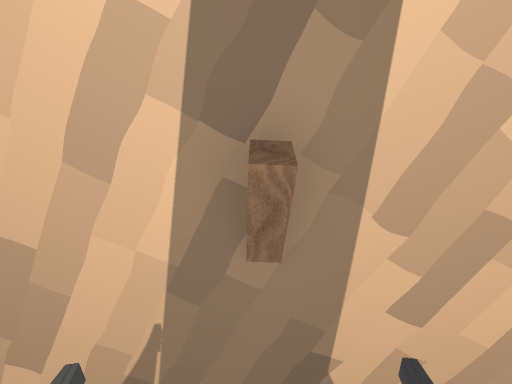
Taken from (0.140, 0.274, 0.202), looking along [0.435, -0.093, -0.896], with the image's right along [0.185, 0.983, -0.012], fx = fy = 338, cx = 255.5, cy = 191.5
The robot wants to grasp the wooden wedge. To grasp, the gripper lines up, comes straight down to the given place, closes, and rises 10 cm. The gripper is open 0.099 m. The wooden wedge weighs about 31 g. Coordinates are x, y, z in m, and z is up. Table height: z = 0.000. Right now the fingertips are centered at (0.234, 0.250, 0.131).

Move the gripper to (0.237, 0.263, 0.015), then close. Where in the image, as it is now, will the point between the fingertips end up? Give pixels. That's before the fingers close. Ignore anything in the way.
(270, 198)

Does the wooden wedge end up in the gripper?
Yes

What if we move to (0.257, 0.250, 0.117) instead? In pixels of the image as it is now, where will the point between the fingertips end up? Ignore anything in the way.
(253, 373)

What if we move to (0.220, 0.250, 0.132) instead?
(229, 340)
